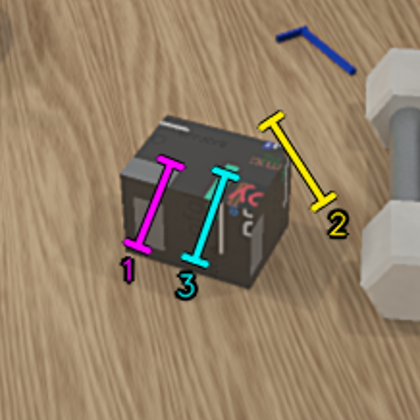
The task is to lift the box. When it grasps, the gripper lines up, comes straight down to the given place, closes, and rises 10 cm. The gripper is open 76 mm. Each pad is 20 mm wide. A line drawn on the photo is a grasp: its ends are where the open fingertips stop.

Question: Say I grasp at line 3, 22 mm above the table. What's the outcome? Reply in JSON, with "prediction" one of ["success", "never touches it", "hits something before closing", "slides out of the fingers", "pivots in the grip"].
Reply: {"prediction": "success"}
